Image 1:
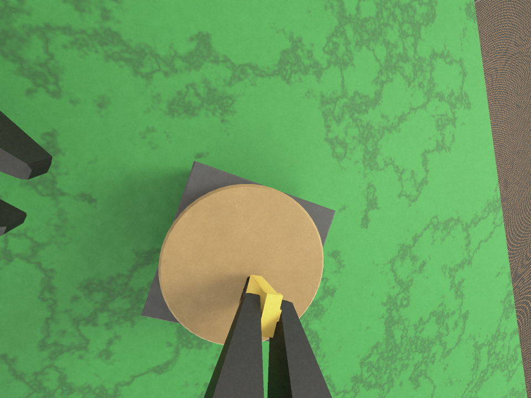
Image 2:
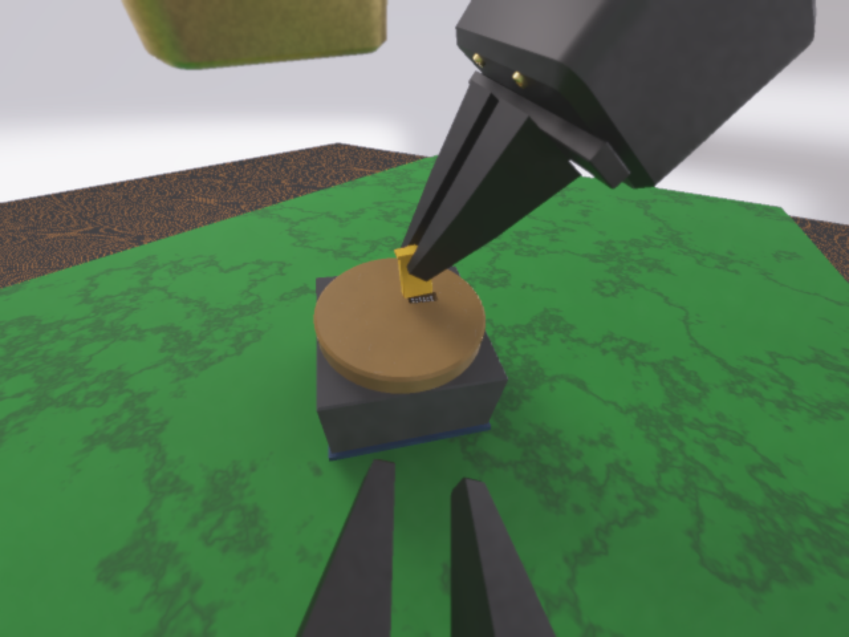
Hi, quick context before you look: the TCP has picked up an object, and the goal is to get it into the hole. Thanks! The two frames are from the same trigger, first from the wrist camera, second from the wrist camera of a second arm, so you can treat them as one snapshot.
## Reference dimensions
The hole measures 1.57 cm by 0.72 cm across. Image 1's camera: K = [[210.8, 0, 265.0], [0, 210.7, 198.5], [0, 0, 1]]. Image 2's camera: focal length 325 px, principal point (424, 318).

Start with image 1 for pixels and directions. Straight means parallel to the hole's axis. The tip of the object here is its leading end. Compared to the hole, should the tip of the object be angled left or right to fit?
Right.
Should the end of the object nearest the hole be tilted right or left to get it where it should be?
right
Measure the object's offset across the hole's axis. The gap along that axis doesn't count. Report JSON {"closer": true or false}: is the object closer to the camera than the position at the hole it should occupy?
{"closer": true}
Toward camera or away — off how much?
2.6 mm toward the camera.
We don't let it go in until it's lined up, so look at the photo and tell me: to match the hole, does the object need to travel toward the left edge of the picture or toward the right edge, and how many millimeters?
Toward the left edge, 1.8 mm
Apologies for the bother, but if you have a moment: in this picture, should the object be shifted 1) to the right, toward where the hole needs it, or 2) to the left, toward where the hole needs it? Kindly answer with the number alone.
2
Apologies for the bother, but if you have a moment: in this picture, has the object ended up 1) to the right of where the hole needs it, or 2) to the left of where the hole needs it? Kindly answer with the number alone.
1
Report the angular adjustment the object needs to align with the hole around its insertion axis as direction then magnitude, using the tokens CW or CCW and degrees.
CW 3
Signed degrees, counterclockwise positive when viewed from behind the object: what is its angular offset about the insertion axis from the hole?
+3
